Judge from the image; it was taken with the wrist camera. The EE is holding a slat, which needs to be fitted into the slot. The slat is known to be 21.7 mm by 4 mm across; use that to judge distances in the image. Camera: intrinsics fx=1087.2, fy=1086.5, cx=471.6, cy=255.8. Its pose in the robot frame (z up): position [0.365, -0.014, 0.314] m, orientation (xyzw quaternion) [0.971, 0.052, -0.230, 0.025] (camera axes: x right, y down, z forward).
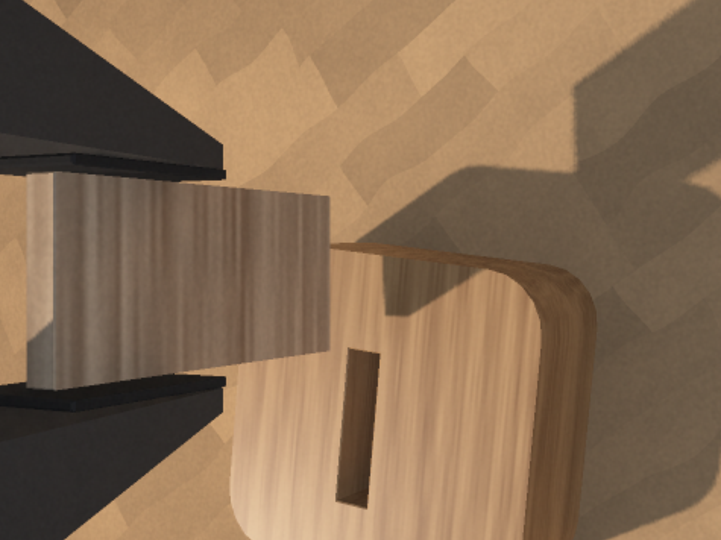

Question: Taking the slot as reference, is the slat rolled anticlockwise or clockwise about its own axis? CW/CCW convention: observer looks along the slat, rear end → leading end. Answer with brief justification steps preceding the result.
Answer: Across its leading end, its midline runs from (319, 196) to (319, 350)
Matched to the slot, that would run from (326, 196) to (312, 349)
So it's rolled about 6° anticlockwise
Answer: anticlockwise
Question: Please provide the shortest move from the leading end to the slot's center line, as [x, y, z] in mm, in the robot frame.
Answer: [3.7, -22.9, 0.0]
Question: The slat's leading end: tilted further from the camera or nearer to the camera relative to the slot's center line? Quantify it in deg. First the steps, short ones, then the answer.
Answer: If it were straight, the slat would be seen about 35° from end-on
It's seen about 33° from end-on
Its rear end leans 35 - 33 = 2° nearer to the camera, so its leading end points further from the camera
Answer: 2° further
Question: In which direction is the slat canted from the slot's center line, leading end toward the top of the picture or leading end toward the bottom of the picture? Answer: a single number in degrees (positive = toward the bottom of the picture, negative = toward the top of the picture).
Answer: 1
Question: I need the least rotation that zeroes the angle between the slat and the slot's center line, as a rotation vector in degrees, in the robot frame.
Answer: [2, -1, 0]
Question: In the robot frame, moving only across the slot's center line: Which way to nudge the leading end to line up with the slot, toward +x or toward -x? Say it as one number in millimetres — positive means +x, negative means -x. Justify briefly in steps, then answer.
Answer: Move toward the bottom of the picture ≈ 23.0 mm, along [0.30, -0.95, 0.00]
Move further from the camera ≈ 3.3 mm, along [-0.95, -0.30, 0.00]
x: 23.0 × 0.3 + 3.3 × -0.95 = 3.8 mm
Answer: 3.8
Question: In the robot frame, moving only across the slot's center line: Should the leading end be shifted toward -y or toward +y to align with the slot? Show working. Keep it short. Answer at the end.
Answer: Move toward the bottom of the picture ≈ 23.0 mm, along [0.30, -0.95, 0.00]
Move further from the camera ≈ 3.3 mm, along [-0.95, -0.30, 0.00]
y: 23.0 × -0.95 + 3.3 × -0.3 = -22.8 mm
Answer: -y
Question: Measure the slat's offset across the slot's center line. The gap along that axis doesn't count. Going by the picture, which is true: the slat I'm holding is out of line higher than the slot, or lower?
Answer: higher
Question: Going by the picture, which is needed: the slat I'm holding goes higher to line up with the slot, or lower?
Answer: lower
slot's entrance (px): (357, 428)
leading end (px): (319, 273)
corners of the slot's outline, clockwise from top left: (348, 348), (379, 353), (366, 508), (336, 500)
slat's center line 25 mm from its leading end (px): (203, 276)
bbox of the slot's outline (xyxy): [336, 348, 379, 508]
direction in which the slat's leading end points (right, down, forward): [0.43, 0.00, 0.90]
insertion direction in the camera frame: [0.45, -0.02, 0.89]
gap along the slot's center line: 7.7 mm
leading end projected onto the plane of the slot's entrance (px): (349, 271)
